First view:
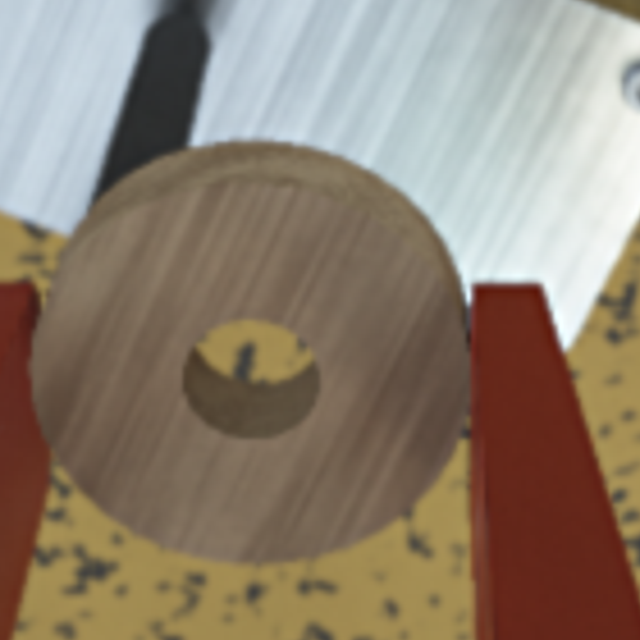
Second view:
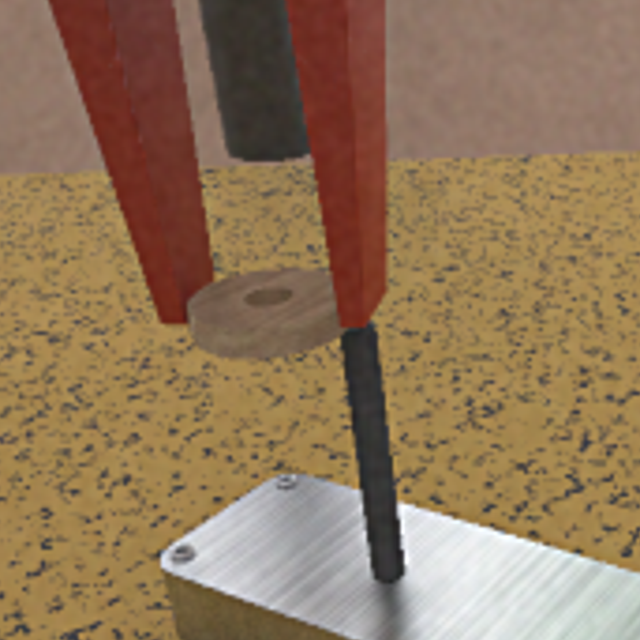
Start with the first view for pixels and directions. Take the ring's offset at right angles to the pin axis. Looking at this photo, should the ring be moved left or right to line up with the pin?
It should be moved left.
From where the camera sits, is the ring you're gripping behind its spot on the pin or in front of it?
In front
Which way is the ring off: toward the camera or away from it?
Toward the camera, 11 mm.
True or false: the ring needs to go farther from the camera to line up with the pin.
True
